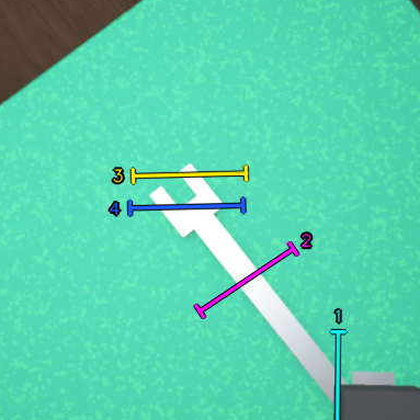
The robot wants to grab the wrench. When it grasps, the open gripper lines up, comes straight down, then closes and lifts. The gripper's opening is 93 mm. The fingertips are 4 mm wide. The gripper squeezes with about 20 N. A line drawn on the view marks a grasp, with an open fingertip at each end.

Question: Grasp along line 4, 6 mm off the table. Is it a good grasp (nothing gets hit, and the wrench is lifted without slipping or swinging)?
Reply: No
